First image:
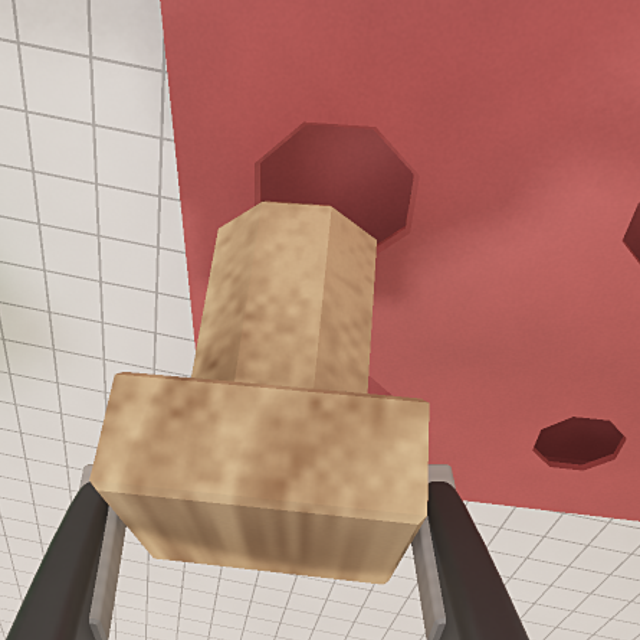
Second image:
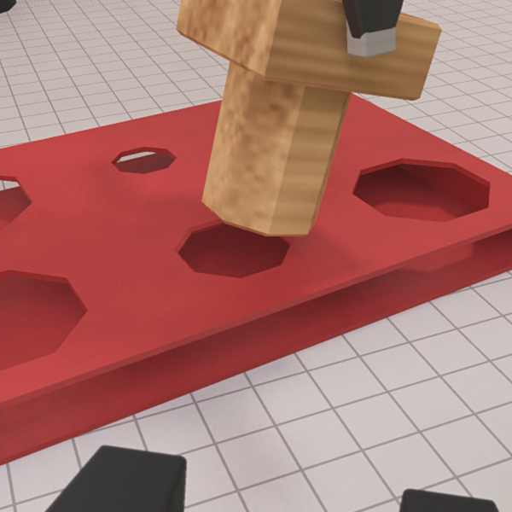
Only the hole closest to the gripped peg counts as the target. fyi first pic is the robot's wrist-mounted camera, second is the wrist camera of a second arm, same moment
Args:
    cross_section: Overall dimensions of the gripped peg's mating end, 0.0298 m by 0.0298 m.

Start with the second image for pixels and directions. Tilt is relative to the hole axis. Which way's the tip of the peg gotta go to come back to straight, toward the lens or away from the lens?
Away

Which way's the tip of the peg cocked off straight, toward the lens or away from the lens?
Toward

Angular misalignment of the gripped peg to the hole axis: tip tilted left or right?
left

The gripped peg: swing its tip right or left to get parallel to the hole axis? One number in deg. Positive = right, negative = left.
+15

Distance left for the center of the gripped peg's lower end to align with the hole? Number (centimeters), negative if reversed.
+0.71

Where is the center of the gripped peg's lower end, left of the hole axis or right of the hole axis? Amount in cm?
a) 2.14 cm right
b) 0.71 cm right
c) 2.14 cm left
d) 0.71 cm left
b

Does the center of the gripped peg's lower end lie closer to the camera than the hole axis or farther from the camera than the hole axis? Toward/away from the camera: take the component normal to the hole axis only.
closer

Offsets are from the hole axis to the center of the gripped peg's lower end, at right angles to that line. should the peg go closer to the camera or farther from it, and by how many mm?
farther from the camera, 3.1 mm
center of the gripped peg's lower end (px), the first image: (297, 248)
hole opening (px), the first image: (333, 199)
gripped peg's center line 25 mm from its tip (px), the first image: (283, 362)
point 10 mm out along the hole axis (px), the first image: (329, 228)
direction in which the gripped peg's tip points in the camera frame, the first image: [0.12, -0.88, 0.45]
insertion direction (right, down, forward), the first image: [0.14, -0.71, 0.69]
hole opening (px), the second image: (234, 245)
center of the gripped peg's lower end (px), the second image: (258, 215)
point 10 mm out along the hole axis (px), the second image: (233, 214)
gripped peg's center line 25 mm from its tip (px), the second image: (280, 125)
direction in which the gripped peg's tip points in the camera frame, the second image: [-0.23, 0.86, 0.45]
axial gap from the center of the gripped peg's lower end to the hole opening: 1.08 cm
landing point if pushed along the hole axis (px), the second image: (259, 249)
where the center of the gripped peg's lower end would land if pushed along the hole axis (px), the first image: (303, 217)
